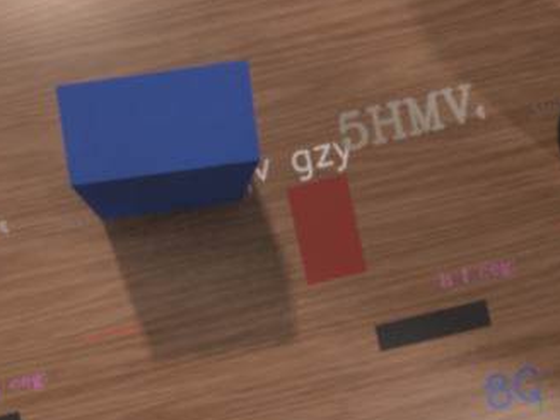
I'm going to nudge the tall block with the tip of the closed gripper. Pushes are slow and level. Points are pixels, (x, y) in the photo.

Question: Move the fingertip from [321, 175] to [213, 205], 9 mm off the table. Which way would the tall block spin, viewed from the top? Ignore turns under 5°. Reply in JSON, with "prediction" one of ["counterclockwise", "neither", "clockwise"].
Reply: {"prediction": "clockwise"}
